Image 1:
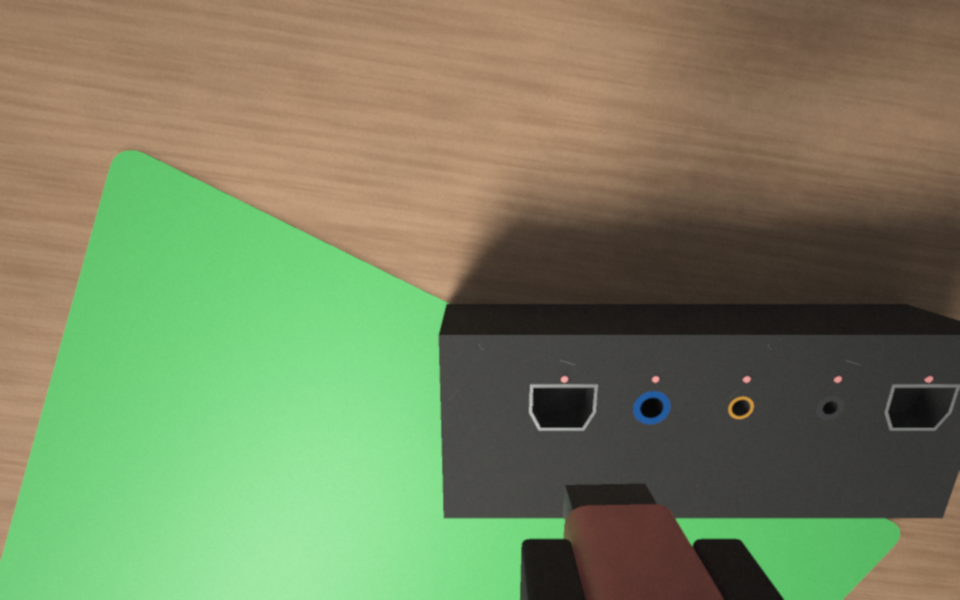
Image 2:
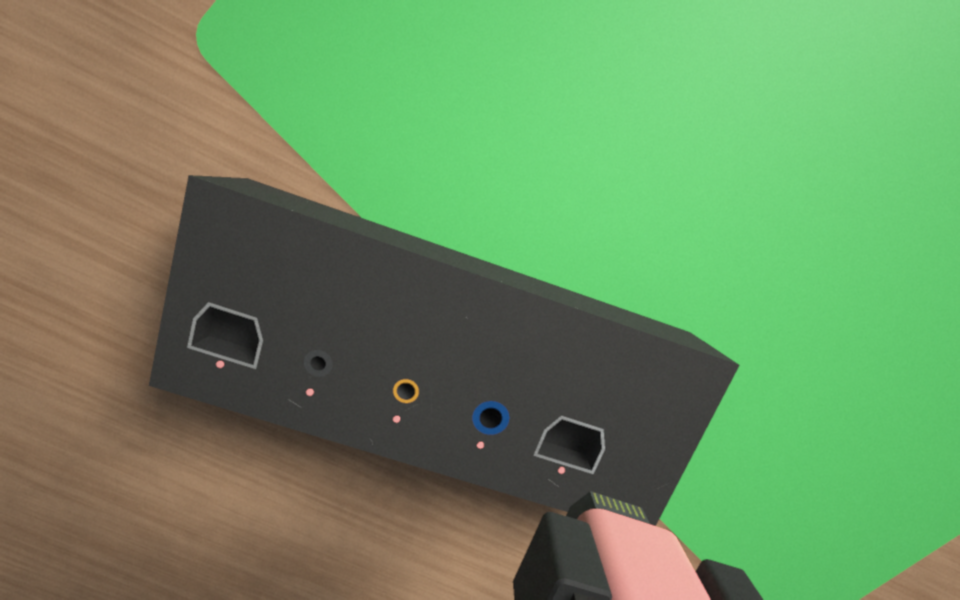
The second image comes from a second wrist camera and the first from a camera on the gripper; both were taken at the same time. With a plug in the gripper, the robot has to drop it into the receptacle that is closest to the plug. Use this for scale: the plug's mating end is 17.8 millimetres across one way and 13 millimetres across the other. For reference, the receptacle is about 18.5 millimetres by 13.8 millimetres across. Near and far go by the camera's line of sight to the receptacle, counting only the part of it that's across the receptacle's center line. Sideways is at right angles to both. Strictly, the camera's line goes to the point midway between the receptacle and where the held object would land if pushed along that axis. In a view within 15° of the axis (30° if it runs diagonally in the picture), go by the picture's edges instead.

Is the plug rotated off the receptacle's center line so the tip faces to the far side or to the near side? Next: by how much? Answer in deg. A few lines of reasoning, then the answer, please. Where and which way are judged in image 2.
If it were straight, the plug would be seen about 42° from end-on
It's seen about 41° from end-on
Its tail end leans 42 - 41 = 1° to the near side, so its tip points to the far side
So: 1 degree to the far side
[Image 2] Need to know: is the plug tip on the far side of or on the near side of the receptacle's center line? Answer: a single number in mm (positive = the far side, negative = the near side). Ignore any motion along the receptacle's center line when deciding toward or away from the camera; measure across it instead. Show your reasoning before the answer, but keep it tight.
Image 2: tip at (604, 522), receptacle at (572, 443)
Image 1: tip at (602, 508), receptacle at (562, 407)
Let g be the gap along the axis, d the offset away from image 2's camera, and s the offset to the right in image 2
s ≈ 0.4 mm
In image 2 it looks 17.9 mm out along the axis: 0.55 g + 0.83 d = 17.9
In image 1 it looks 23.2 mm out along the axis: 0.52 g - 0.8 d + 0.3 s = 23.2
Solving: g = 38.4 mm, d = -3.9 mm
So: -3.9
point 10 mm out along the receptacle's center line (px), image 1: (568, 425)
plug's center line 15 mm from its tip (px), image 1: (625, 564)
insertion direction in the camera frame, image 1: [0.00, -0.28, 0.96]
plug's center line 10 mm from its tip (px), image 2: (616, 557)
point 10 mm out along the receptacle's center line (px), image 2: (580, 463)
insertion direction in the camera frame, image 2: [-0.01, -0.24, 0.97]
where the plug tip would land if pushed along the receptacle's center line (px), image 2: (570, 432)
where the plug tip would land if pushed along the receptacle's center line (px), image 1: (569, 417)
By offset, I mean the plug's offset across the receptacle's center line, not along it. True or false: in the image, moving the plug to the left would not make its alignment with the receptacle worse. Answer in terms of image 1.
True
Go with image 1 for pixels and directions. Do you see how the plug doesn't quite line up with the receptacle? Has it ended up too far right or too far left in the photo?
It's ended up too far right.
